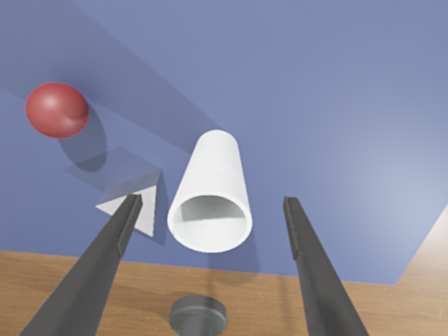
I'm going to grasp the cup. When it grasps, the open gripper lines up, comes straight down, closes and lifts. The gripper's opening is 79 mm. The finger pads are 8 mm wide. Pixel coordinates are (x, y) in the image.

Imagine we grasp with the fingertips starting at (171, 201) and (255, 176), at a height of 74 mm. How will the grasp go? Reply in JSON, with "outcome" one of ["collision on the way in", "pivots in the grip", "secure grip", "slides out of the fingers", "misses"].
{"outcome": "secure grip"}
